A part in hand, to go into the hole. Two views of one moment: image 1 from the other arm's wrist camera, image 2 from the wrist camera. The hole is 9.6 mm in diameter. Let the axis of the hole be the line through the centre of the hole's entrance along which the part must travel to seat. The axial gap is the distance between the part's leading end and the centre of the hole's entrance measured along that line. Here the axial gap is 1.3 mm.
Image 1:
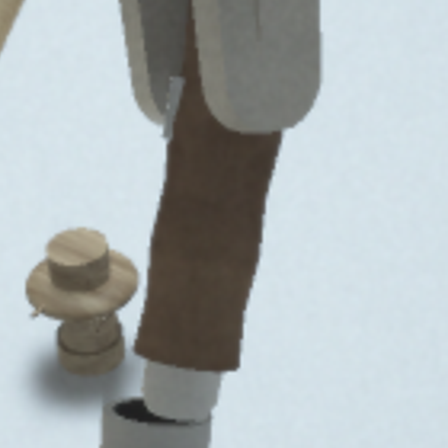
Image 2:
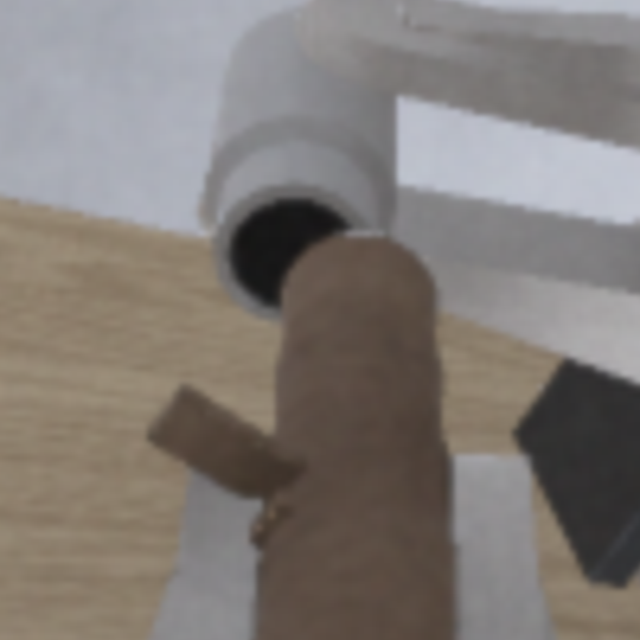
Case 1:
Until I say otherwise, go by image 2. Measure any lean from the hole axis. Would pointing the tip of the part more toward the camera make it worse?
No
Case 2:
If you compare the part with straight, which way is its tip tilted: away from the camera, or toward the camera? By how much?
Away from the camera, 5 degrees
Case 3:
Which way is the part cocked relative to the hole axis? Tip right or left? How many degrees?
0°
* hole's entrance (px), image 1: [157, 411]
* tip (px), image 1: [176, 412]
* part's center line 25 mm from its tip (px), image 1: [216, 180]
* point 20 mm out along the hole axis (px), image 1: [171, 235]
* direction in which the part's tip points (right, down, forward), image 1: [-0.15, 0.95, 0.26]
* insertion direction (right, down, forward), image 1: [-0.06, 0.96, 0.29]
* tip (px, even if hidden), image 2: [360, 270]
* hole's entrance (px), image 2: [294, 256]
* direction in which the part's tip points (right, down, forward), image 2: [0.02, -0.41, 0.91]
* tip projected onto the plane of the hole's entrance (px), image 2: [360, 261]
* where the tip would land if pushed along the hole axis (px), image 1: [175, 424]
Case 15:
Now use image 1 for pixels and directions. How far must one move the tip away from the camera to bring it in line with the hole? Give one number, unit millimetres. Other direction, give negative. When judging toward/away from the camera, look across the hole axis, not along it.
5
